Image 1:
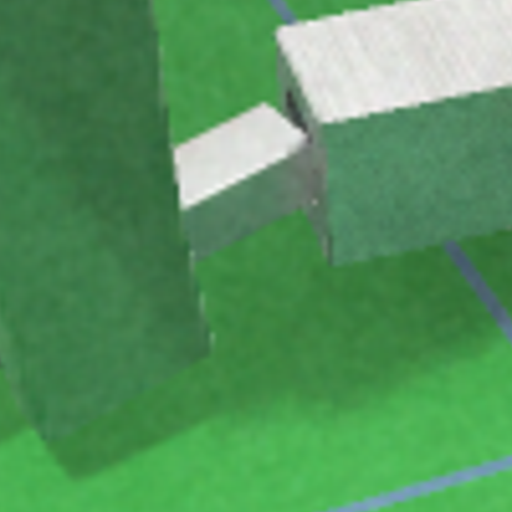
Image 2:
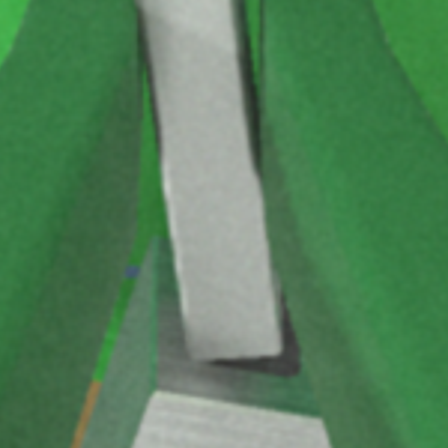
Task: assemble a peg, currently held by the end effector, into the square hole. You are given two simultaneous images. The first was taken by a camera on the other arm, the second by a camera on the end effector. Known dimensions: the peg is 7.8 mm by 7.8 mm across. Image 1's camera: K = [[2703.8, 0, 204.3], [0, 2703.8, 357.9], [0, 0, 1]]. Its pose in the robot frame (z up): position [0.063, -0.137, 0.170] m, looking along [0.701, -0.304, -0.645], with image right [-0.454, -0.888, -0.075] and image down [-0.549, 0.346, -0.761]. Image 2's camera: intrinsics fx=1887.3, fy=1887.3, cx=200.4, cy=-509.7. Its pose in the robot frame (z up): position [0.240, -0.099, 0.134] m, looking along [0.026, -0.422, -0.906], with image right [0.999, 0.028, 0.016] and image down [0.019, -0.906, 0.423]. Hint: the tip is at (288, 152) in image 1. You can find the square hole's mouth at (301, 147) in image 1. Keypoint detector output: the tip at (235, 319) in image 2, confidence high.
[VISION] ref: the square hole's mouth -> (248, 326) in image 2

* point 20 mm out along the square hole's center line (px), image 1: (95, 190)
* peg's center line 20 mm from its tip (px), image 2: (209, 131)
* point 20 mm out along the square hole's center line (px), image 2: (314, 151)
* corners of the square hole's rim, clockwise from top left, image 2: (196, 275), (295, 293), (302, 380), (197, 362)
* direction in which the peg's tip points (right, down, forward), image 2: [0.11, 0.91, 0.39]
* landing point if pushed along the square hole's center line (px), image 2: (230, 332)
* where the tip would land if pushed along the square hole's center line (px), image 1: (305, 148)
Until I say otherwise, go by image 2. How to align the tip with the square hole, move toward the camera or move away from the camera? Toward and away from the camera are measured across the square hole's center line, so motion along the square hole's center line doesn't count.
away
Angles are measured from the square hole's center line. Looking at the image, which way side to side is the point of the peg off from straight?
Right
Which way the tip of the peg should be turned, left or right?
It should be turned to the left.
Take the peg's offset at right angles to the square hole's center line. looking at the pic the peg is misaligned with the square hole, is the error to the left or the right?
to the left
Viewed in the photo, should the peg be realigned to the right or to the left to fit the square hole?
Right
